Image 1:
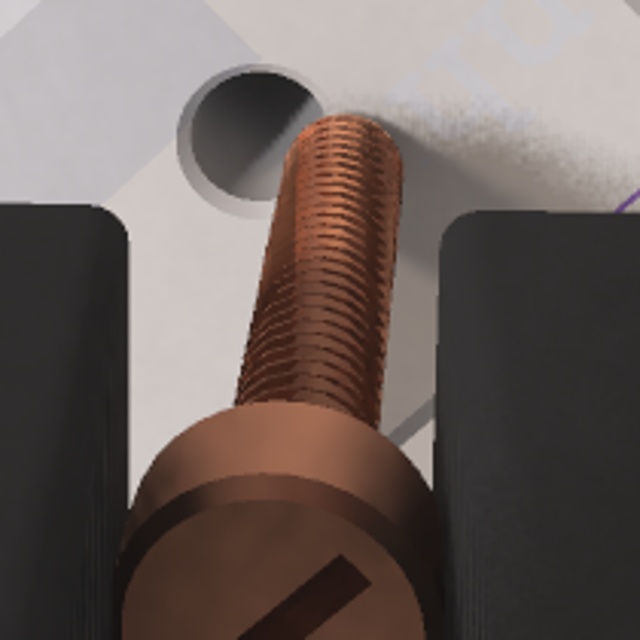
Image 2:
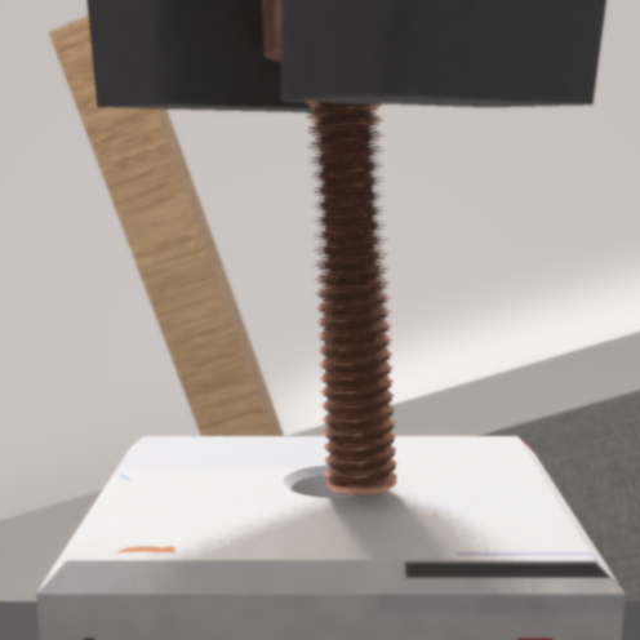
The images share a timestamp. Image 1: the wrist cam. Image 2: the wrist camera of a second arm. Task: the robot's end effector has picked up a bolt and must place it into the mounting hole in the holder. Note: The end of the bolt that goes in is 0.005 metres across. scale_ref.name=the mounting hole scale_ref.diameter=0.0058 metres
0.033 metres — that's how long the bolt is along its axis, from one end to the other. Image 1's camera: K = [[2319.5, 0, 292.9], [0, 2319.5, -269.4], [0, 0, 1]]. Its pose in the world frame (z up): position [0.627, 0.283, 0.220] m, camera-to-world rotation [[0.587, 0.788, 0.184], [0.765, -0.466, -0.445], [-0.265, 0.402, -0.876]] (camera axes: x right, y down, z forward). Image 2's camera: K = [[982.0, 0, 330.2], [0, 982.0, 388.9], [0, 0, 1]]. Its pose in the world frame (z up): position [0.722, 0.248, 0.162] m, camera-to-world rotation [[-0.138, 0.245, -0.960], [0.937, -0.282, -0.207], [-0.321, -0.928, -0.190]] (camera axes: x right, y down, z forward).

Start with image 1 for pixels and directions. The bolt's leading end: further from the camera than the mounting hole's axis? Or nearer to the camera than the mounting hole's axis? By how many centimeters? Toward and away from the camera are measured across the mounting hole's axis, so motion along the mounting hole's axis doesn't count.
0.08 cm further

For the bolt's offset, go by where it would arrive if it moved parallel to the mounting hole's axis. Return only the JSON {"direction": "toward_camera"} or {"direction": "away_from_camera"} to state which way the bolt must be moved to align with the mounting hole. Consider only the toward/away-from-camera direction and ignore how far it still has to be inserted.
{"direction": "toward_camera"}

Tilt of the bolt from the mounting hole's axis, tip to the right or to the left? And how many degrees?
4.6° right
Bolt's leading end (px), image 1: [344, 167]
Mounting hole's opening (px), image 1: [259, 142]
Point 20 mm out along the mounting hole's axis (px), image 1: [249, 383]
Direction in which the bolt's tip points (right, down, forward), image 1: [0.08, -0.22, 0.97]
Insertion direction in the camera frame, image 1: [0.00, -0.23, 0.97]
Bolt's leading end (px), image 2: [361, 485]
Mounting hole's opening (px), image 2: [332, 480]
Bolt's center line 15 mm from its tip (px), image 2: [351, 262]
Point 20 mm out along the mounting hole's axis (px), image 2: [332, 193]
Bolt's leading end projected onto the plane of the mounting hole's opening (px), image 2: [361, 495]
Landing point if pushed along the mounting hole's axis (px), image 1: [344, 159]

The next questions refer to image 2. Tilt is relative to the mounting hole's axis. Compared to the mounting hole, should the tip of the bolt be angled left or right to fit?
Left.
